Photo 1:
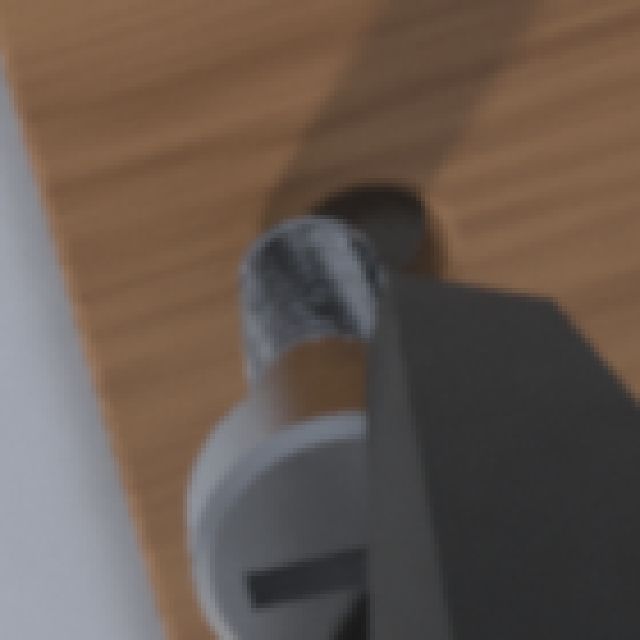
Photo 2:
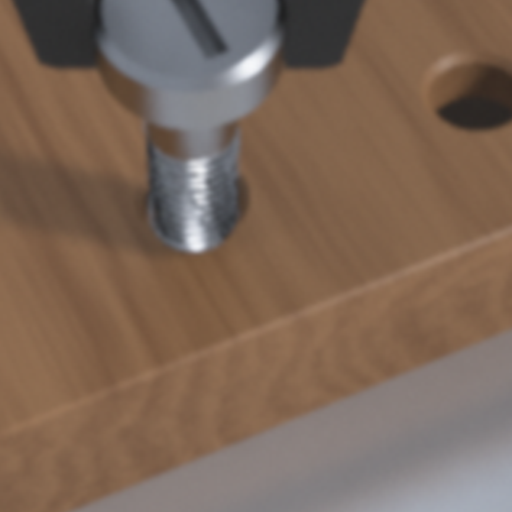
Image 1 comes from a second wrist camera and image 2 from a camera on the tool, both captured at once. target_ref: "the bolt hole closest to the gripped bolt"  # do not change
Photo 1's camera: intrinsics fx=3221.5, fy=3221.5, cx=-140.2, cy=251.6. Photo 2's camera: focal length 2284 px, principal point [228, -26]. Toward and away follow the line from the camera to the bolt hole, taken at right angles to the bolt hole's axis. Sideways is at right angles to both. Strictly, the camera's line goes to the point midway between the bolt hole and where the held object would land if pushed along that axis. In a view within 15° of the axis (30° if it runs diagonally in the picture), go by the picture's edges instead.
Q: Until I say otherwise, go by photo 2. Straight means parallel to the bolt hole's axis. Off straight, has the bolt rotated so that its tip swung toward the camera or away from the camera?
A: Away from the camera

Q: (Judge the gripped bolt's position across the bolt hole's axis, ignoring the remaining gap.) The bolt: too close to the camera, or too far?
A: Too close

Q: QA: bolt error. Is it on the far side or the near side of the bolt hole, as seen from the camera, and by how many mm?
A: Near side, 4.1 mm

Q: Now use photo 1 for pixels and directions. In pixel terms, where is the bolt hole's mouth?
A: [372, 265]

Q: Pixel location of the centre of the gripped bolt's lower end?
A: [309, 280]

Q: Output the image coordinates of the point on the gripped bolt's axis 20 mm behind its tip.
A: [340, 458]

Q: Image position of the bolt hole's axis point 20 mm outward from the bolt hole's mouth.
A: [474, 428]

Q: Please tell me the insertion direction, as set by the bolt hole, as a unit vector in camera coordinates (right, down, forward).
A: [-0.11, -0.40, 0.91]

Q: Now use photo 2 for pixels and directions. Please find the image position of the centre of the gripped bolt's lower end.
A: [193, 216]

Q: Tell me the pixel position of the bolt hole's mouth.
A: [192, 198]

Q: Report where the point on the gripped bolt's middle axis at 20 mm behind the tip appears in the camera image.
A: [191, 84]

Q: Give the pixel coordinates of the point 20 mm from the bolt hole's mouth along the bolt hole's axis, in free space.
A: [177, 40]

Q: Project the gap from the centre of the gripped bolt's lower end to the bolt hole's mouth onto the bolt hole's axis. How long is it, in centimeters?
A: 0.23 cm

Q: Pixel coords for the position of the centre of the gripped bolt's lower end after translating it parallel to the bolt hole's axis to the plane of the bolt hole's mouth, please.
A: [195, 232]

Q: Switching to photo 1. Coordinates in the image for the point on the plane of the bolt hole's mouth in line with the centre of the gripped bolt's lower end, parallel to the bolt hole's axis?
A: [299, 263]

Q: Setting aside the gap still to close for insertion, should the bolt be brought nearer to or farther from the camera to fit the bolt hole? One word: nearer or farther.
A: farther

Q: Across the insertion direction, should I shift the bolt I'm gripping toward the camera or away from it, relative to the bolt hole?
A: I should shift it away from the camera.
